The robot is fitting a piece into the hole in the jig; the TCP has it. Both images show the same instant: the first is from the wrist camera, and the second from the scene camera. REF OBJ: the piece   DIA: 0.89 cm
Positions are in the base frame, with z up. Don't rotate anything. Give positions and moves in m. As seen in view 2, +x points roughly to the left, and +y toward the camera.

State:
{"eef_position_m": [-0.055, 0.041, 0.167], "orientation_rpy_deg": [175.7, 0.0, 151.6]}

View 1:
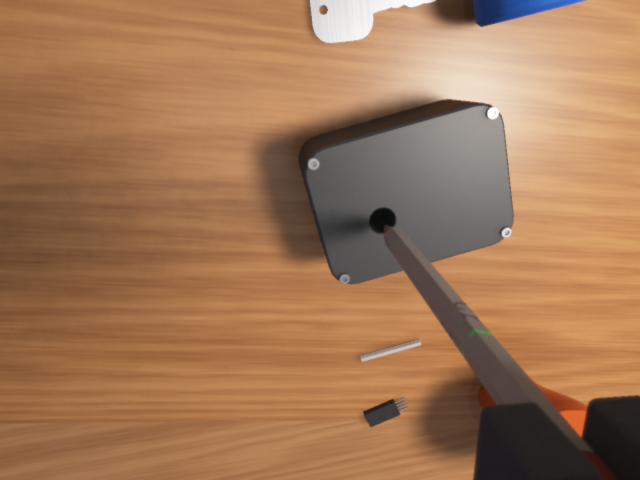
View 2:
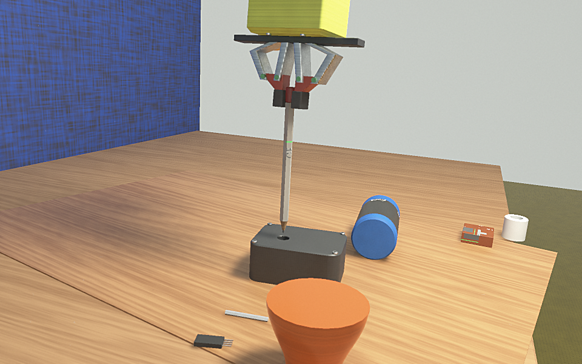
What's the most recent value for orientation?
[175.7, 0.0, 151.6]
